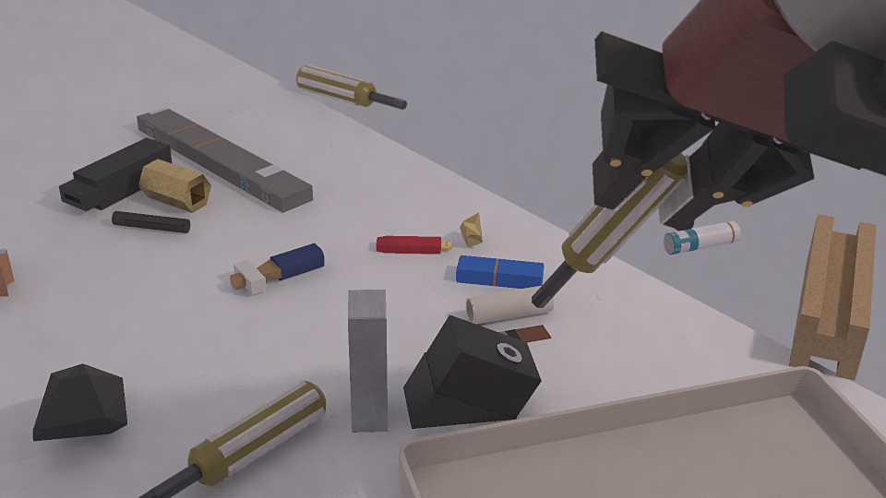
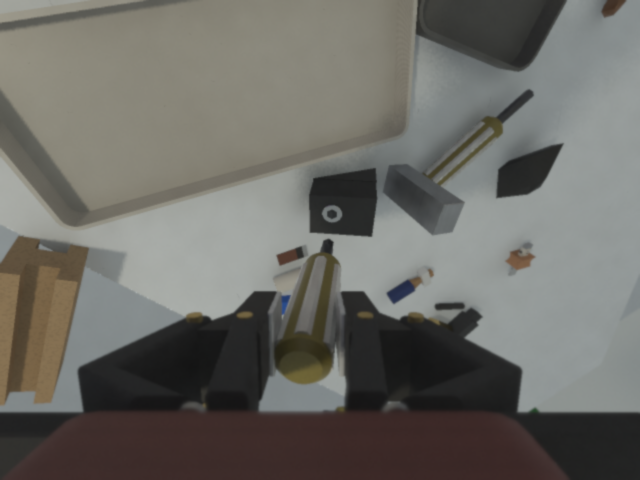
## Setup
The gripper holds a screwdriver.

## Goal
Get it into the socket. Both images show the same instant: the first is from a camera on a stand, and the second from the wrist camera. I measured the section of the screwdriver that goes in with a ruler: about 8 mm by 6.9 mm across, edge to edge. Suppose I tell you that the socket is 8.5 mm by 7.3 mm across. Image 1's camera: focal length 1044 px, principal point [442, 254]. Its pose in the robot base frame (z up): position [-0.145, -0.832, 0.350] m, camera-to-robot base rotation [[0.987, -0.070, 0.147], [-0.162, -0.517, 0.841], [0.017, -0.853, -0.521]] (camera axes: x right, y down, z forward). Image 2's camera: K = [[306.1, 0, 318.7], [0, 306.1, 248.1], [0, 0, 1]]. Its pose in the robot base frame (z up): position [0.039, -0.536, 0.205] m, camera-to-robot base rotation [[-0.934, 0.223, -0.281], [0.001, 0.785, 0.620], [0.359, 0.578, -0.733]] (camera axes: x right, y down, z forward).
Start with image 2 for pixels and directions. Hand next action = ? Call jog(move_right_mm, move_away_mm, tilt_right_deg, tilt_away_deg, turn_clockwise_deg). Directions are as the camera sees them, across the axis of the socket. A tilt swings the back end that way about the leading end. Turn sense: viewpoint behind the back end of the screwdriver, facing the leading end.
jog(-0.4, -4.5, 2, 14, -5)
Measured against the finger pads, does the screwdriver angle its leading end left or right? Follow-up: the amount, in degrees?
Right, 6°
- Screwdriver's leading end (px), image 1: [536, 302]
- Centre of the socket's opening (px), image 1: [510, 351]
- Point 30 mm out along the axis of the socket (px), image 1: [540, 306]
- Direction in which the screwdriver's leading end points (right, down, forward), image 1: [-0.50, 0.63, 0.59]
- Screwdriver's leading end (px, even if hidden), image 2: [328, 243]
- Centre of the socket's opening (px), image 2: [331, 214]
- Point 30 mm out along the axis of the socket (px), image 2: [328, 238]
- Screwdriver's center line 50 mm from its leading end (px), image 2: [319, 281]
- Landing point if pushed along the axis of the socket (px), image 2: [331, 219]
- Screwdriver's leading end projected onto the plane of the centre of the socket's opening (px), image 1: [508, 346]
